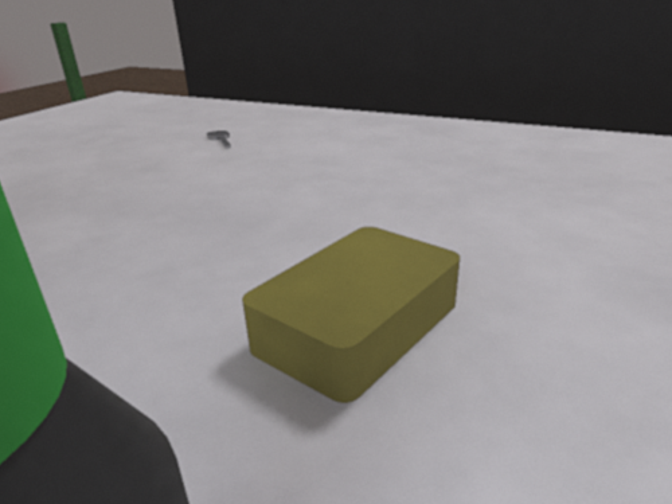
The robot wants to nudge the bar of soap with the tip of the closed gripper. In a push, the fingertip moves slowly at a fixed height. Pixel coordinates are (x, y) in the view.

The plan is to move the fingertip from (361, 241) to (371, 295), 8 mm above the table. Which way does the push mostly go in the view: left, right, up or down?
down

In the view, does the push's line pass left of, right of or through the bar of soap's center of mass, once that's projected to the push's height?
Right of it

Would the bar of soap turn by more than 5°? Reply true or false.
true
